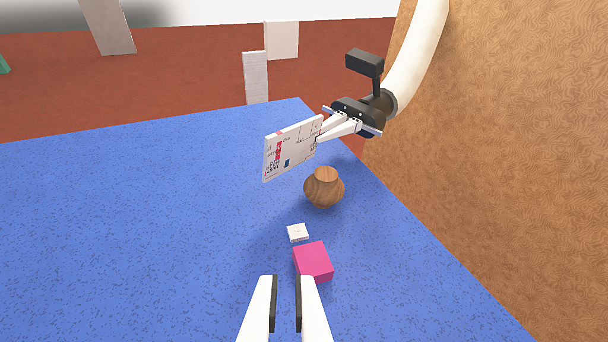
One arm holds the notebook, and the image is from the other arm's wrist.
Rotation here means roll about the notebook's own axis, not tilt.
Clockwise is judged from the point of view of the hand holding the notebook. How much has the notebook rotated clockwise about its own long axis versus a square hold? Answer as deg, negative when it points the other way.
-7
